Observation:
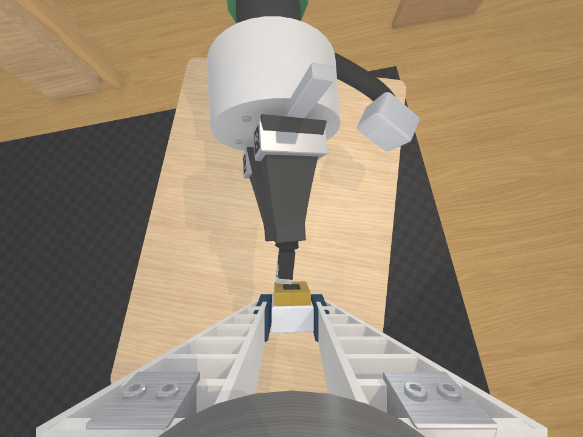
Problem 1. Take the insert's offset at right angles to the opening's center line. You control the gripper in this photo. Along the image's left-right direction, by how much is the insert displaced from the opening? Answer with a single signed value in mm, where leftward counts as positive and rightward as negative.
+5.3 mm
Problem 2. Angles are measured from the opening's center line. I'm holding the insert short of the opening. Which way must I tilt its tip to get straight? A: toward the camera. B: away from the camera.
A
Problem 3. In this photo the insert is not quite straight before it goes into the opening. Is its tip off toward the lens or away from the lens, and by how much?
Away from the lens, 6°
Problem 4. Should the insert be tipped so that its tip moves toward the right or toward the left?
Its tip should move toward the right.
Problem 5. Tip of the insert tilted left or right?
Left
